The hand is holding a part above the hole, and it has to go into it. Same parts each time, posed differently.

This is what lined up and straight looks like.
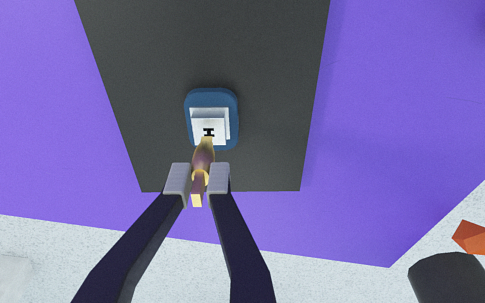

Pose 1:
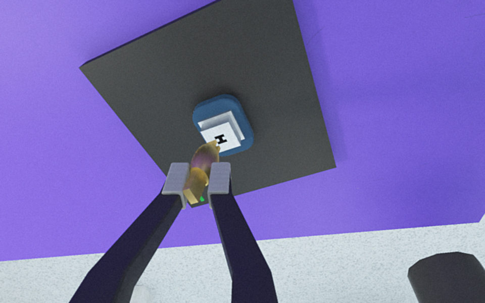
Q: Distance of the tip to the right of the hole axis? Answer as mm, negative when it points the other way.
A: -3.8
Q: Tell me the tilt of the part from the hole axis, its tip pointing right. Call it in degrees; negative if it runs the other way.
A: 9
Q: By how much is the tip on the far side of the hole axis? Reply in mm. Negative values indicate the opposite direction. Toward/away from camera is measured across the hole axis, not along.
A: -5.5
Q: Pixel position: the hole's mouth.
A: (220,139)
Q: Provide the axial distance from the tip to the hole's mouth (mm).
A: 14.3 mm

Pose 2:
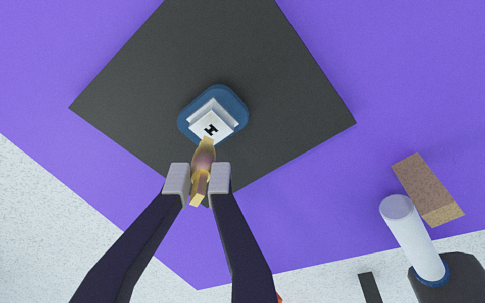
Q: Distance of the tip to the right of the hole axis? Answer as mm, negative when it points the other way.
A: -1.2
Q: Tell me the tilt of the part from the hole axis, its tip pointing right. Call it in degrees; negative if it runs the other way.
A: -1
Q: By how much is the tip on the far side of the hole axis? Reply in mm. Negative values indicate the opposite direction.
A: 1.7
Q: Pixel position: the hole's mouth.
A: (211,130)
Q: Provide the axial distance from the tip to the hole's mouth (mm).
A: 9.1 mm

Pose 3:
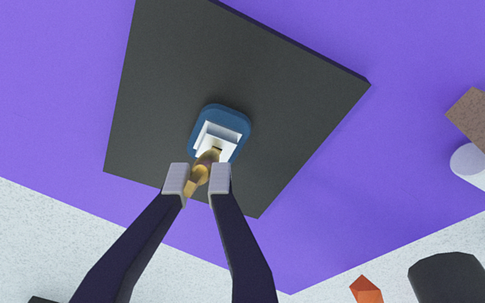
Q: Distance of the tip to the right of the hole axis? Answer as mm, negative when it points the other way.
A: 0.0
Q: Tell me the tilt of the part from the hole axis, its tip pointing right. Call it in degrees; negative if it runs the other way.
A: 11
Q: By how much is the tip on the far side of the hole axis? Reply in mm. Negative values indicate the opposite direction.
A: 0.0
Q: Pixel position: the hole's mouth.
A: (215,151)
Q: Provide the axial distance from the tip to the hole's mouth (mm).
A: 1.7 mm

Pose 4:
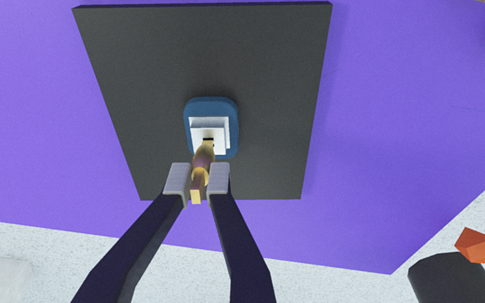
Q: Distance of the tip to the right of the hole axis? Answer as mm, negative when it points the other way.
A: 0.1
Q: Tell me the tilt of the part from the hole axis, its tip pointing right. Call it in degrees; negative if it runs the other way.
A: 2
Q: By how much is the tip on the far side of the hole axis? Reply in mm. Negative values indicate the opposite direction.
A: -0.1
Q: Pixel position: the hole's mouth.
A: (208,142)
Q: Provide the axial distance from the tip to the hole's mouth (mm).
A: 2.7 mm

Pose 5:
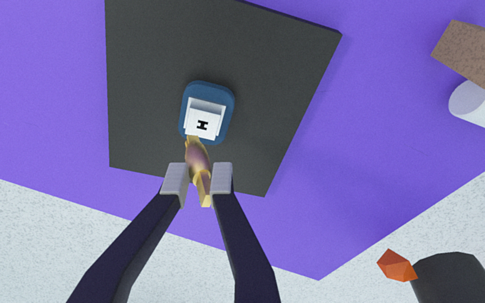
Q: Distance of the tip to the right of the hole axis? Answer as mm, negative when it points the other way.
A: -4.2
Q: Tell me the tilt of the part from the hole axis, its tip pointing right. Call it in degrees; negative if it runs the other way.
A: -18
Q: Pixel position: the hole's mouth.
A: (202,125)
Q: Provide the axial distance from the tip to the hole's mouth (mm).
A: 16.5 mm

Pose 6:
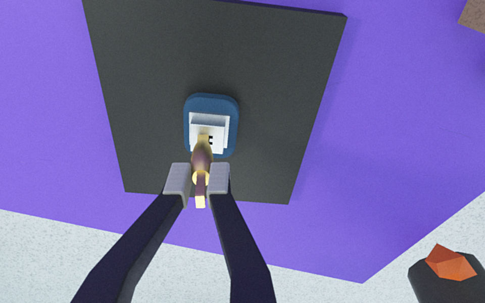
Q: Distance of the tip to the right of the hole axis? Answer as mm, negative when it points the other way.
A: -2.3
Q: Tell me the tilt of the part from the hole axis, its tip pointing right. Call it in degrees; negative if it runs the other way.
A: -5
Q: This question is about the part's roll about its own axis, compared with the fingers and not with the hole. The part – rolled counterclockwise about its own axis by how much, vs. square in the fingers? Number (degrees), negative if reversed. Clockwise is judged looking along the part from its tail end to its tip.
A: -4
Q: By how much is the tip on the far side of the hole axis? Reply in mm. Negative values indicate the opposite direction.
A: -0.9
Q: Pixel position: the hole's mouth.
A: (207,139)
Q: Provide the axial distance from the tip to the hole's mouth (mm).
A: 0.6 mm

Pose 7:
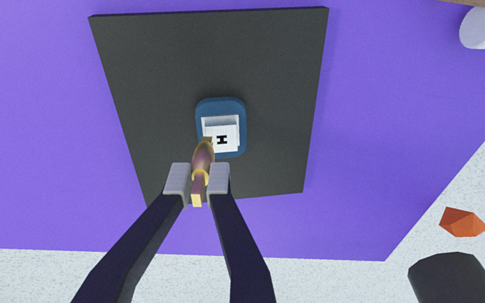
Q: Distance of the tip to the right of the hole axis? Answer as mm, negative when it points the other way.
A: -8.7
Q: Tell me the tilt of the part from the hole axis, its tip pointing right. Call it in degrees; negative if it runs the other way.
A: 7
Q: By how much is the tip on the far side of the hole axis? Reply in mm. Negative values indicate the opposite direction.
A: -6.2
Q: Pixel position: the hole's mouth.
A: (221,139)
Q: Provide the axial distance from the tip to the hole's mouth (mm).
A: 9.6 mm
